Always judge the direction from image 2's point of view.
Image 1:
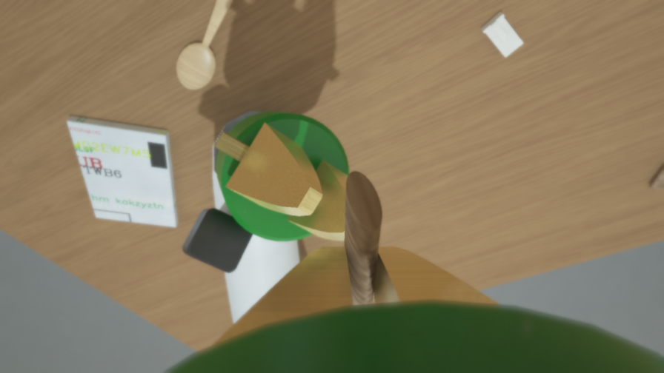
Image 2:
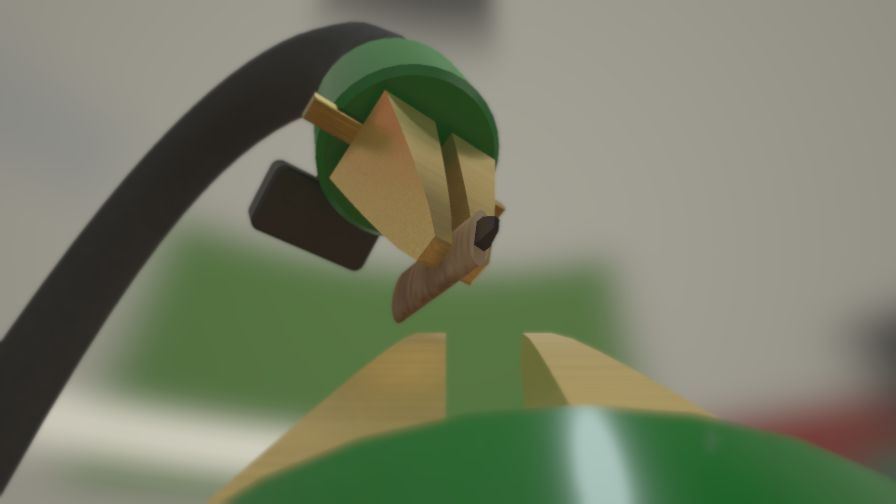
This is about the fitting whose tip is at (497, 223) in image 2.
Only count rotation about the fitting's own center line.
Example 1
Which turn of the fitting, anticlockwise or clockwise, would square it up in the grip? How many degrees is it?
9° anticlockwise

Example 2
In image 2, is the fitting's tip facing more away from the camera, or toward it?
Toward
